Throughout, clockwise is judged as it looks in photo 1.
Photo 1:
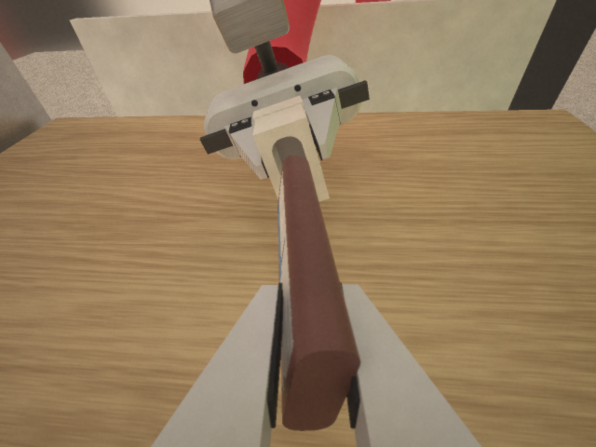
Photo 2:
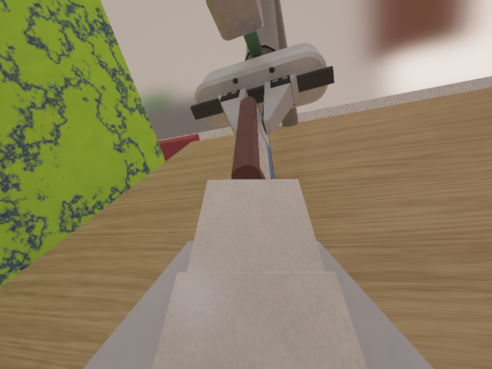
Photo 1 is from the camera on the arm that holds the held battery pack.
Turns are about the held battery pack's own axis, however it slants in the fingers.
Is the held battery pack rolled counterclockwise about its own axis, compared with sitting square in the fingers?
No

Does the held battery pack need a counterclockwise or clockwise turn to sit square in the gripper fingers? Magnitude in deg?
Counterclockwise, 9°
